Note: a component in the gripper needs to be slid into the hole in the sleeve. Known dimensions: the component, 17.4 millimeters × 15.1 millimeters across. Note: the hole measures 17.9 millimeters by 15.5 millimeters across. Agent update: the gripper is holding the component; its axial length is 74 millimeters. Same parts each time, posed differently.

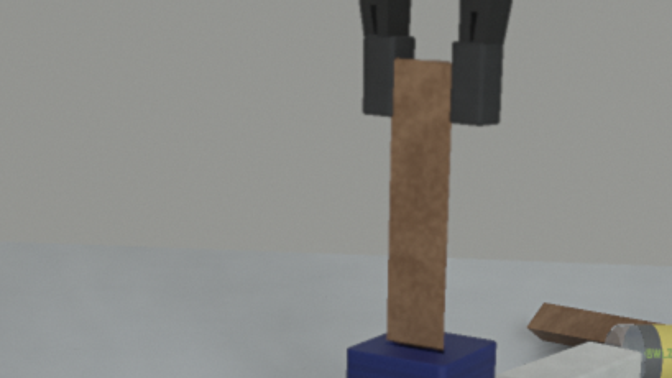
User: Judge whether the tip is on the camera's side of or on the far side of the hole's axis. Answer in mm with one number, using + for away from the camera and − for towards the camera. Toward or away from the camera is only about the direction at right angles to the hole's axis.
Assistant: 0.0
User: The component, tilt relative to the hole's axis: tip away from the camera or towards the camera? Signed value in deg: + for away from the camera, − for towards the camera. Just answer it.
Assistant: 0
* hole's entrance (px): (423, 344)
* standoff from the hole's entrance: 0.8 mm

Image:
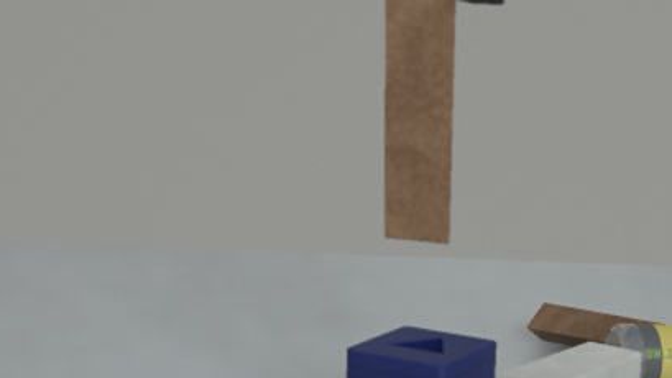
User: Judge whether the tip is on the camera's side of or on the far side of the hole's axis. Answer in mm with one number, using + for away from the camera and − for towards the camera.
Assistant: -2.5
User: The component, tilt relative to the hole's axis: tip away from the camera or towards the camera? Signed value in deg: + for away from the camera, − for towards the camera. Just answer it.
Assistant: +5
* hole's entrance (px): (423, 344)
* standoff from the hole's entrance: 29.9 mm

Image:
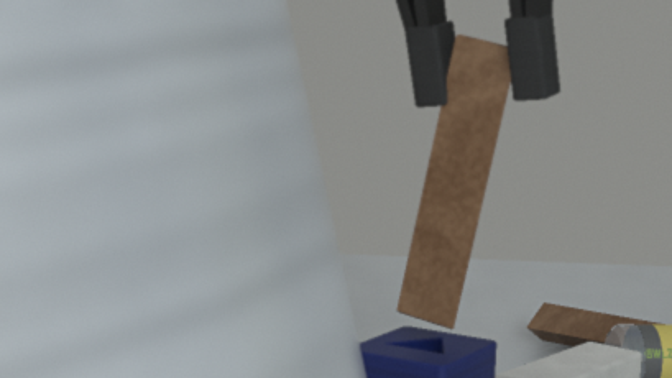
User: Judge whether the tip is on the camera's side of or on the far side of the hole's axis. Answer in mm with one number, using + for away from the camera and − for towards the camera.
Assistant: -1.0
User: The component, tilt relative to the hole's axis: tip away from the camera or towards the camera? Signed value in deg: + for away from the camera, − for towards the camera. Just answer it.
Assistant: -3
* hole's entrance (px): (423, 344)
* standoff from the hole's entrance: 7.2 mm

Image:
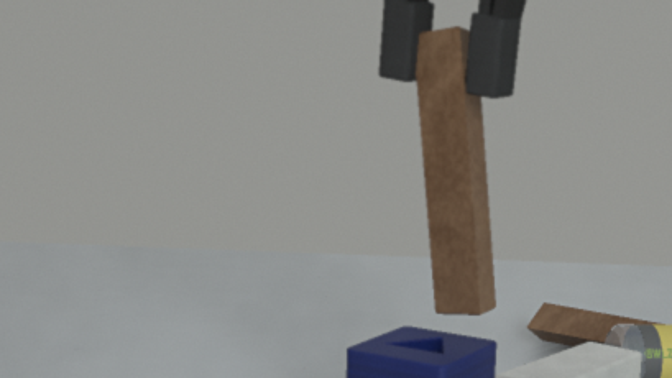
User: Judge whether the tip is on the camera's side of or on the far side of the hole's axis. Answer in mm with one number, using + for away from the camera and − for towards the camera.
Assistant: +0.8
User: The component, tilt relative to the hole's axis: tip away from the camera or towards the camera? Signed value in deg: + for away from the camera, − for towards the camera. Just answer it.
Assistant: -7
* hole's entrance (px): (423, 344)
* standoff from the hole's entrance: 9.3 mm

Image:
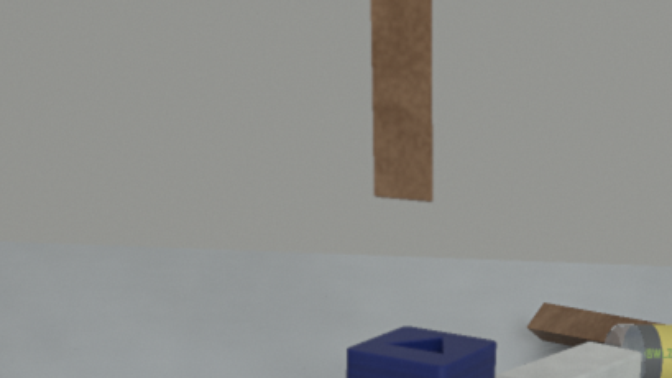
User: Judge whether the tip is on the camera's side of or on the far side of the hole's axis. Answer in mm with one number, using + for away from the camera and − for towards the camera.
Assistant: +2.2
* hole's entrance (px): (423, 344)
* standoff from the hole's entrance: 39.3 mm
